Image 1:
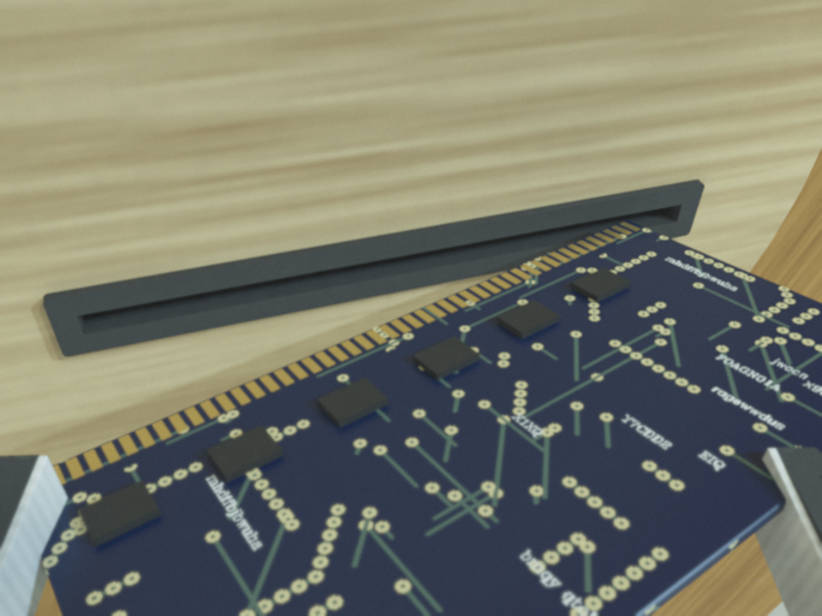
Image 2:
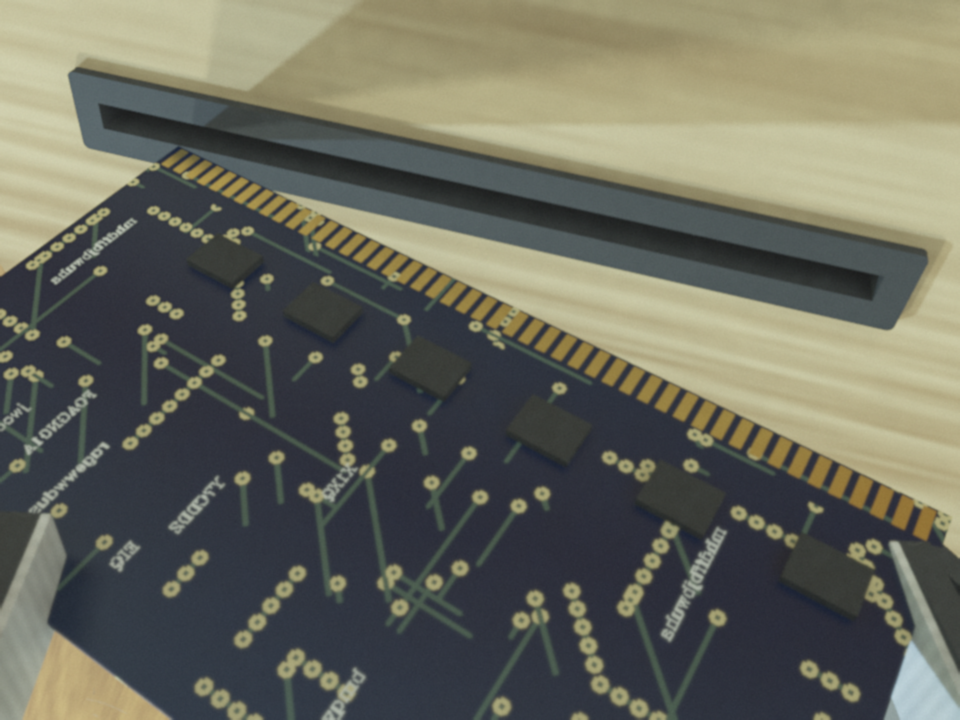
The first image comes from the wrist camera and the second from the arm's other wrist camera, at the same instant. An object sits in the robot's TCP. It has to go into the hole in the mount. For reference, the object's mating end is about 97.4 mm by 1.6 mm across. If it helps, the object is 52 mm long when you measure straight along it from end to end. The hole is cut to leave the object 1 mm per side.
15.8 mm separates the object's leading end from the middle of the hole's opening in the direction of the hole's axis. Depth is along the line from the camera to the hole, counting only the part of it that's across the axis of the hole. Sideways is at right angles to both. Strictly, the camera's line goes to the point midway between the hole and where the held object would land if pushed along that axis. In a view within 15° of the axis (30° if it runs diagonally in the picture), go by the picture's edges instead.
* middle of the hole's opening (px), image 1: (410, 263)
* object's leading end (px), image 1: (384, 327)
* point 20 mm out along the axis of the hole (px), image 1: (454, 347)
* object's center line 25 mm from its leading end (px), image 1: (502, 419)
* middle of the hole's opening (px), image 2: (466, 197)
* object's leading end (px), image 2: (504, 305)
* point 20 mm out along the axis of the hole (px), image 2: (416, 291)
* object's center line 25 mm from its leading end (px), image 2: (368, 467)
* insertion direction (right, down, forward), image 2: [0.26, -0.63, 0.73]
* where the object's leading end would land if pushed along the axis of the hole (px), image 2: (534, 230)
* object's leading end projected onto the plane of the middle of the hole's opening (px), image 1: (355, 261)
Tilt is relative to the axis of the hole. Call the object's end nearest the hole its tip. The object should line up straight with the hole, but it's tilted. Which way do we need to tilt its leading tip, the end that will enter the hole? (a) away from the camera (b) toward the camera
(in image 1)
b
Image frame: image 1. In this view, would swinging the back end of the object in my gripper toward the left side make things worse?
No
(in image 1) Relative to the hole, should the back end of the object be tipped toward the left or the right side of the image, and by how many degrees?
Toward the left side, 19.2 degrees
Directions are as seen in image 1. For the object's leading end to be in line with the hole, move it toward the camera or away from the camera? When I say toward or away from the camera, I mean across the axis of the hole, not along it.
away
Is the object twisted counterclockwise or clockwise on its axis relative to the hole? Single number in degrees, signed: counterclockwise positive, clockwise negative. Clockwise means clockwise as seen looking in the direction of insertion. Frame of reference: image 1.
0.0
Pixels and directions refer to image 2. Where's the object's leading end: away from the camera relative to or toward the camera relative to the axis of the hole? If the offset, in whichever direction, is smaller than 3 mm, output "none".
none
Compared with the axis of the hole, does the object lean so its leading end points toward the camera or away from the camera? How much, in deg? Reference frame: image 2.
toward, 14.2°
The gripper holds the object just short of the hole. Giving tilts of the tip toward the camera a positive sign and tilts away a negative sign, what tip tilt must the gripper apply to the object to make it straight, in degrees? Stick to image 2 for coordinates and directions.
-14.2°
